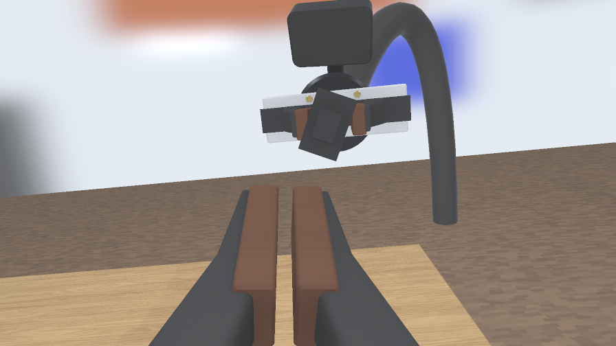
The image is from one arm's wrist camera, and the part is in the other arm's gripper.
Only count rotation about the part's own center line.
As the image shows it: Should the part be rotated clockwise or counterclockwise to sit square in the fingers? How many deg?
24 degrees counterclockwise
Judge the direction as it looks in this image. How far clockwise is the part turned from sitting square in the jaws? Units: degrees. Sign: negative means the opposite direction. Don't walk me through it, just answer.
24
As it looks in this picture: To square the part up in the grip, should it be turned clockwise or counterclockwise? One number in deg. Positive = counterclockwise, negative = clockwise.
24
